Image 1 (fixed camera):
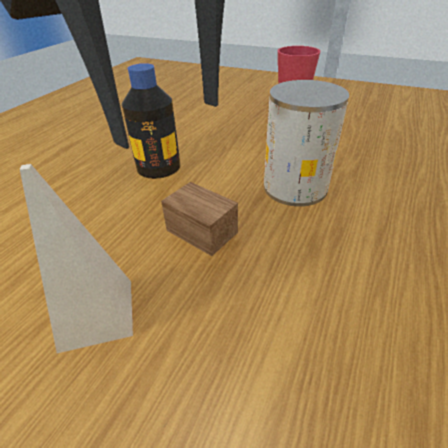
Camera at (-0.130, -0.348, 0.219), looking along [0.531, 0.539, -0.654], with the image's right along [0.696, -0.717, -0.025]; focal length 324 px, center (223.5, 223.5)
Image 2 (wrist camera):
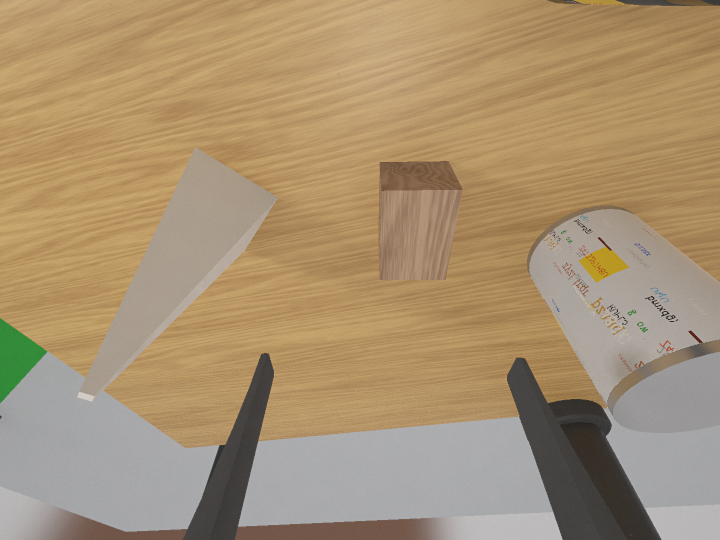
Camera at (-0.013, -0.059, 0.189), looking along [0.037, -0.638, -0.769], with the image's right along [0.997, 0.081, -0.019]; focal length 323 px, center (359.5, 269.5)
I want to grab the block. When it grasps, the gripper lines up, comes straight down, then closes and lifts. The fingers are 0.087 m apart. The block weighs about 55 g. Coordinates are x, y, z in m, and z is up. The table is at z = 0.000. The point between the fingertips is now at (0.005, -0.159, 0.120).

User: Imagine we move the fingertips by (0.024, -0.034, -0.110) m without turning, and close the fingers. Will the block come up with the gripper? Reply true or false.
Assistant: true
